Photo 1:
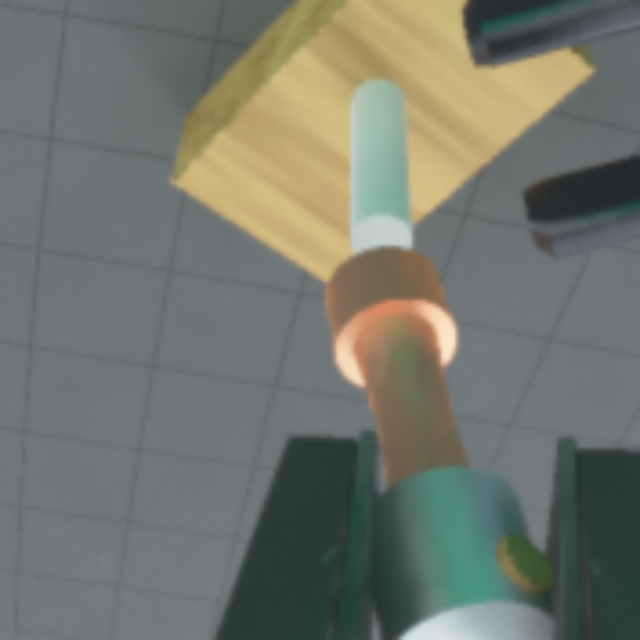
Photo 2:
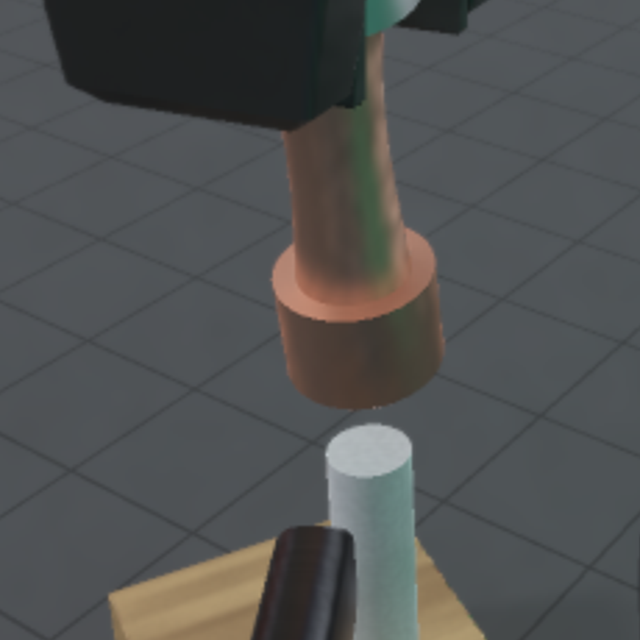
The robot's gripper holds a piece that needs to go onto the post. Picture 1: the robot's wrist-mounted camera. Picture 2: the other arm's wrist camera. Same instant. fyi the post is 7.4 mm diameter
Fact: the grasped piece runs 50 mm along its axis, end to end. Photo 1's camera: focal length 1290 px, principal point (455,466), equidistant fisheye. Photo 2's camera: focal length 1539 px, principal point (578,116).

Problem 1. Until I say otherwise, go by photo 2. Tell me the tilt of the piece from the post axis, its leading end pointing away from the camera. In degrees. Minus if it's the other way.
7.3

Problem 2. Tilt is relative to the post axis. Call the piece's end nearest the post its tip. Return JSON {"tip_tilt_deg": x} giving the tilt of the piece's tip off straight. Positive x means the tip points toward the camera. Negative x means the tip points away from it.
{"tip_tilt_deg": -7.3}

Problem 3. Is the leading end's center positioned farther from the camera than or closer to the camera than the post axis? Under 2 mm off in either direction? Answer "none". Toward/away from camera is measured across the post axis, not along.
none

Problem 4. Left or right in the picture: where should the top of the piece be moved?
Right

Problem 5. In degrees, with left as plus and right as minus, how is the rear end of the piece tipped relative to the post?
+3.8°
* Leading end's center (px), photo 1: (382,290)
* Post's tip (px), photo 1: (381,239)
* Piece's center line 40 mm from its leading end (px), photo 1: (451,564)
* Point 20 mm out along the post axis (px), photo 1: (384,352)
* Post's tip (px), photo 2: (369,450)
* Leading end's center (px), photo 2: (366,357)
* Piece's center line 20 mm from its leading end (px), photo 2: (339,163)
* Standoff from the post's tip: 9.6 mm
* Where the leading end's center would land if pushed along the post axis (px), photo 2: (370,450)
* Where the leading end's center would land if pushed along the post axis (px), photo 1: (381,238)

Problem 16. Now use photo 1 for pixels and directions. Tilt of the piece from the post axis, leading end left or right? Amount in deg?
Left, 8.2°

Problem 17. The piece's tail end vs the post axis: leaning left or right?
Right
